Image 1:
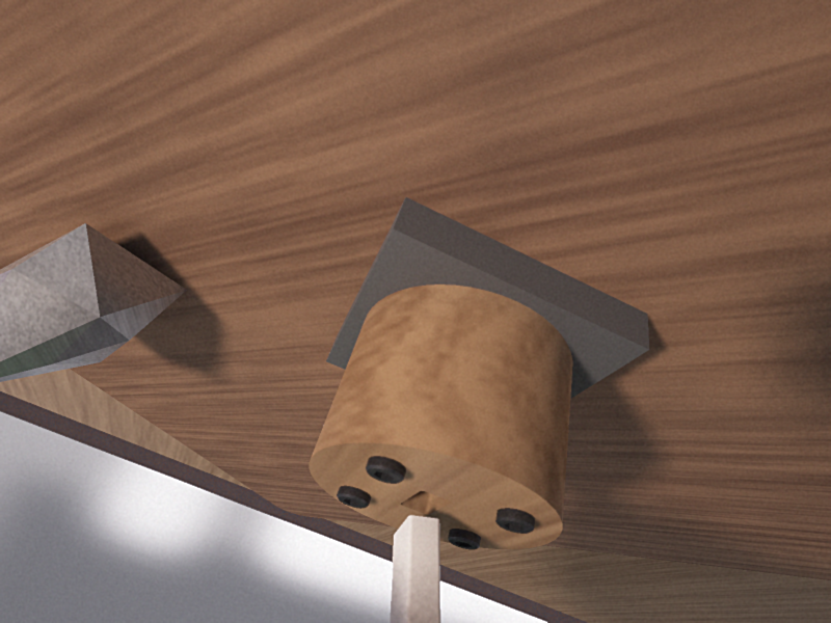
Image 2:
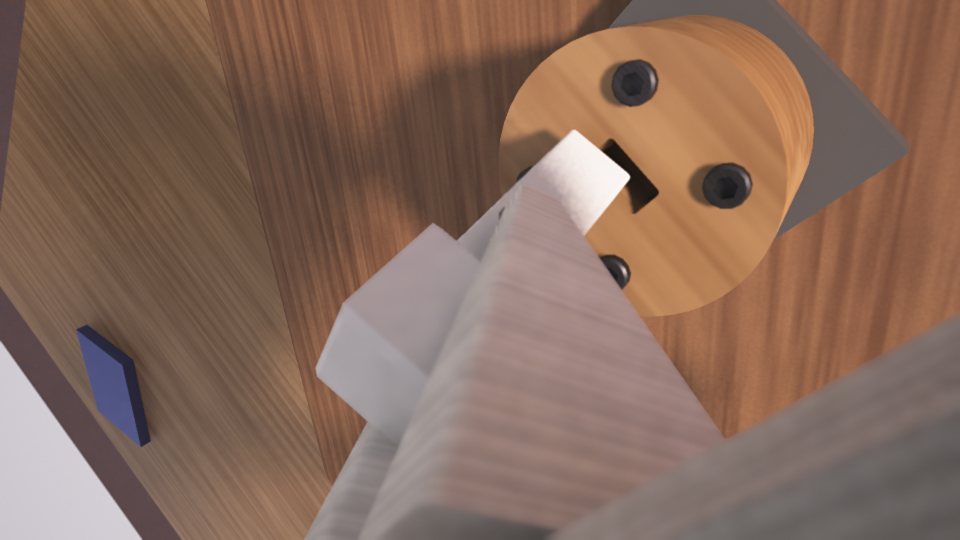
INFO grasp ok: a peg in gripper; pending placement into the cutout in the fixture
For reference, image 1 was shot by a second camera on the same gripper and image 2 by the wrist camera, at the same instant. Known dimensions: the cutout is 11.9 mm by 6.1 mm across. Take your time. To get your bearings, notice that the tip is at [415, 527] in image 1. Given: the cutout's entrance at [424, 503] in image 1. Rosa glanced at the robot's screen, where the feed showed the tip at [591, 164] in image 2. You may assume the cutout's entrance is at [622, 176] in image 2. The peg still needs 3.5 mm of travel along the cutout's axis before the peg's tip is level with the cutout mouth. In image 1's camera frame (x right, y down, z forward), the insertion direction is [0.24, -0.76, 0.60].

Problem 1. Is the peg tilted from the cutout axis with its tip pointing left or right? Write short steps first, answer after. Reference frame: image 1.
Tip at [415, 527]
10 mm back along its center line: [414, 586]
If it were straight, that would be at [402, 585]
The difference has a component of 12.3 px right
At about 5.67 px/mm, that's 12.3 / 5.67 = 2.2 mm
Its rear end leans asin(2.2 / 10) = 13° that way, so its tip points left
Final answer: left
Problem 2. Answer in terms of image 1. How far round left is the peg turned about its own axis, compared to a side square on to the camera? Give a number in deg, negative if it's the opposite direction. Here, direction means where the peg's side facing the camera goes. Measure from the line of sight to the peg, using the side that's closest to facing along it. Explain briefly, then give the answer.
Across its tip, its midline runs from [400, 525] to [430, 529]
Square to the camera, that would run from [400, 527] to [431, 528]
So it's rolled about 16° right
Final answer: -16
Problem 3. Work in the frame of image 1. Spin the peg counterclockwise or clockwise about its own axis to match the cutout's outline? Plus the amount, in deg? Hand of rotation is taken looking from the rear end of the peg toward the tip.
5 degrees clockwise
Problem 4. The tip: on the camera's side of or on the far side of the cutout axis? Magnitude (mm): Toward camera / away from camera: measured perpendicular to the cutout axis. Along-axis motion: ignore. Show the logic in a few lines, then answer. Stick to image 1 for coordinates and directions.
Image 1: tip at [415, 527], cutout at [424, 503]
Image 2: tip at [591, 164], cutout at [622, 176]
Let g be the gap along the axis, d the offset away from image 1's camera, and s the offset to the right in image 1
s ≈ -0.5 mm
In image 1 it looks 4.7 mm out along the axis: 0.95 g + 0.3 d = 4.7
In image 2 it looks -4.4 mm across the axis (down is positive): -0.92 d + 0.4 s = -4.4
Solving: g = 3.5 mm, d = 4.6 mm
Final answer: 4.6 mm to the far side
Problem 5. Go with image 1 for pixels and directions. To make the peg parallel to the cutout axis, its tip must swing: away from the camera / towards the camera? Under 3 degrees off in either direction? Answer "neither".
towards
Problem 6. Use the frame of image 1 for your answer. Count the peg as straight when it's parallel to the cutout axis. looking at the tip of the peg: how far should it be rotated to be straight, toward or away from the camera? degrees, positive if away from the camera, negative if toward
-4°
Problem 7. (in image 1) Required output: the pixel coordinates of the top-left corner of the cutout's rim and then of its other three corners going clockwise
[399, 504], [421, 490], [452, 502], [427, 515]
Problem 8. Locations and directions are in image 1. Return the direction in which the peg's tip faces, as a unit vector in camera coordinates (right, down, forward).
[0.02, -0.74, 0.67]
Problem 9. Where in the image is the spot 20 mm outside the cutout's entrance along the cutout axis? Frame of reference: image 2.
[569, 214]
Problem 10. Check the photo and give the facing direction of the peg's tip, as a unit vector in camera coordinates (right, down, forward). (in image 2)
[0.53, -0.57, 0.63]
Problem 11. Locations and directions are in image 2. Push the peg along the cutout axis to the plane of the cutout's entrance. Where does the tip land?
[600, 159]
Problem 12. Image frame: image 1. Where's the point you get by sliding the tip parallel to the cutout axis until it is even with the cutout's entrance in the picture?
[420, 509]
